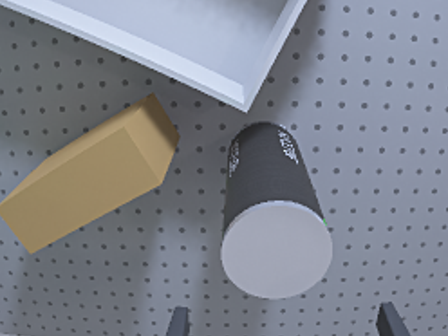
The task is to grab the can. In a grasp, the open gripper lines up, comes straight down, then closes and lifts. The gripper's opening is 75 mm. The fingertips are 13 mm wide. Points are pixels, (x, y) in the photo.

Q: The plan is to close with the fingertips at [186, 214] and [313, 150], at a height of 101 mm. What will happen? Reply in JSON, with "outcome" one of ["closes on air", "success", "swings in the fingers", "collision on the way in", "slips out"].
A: {"outcome": "slips out"}
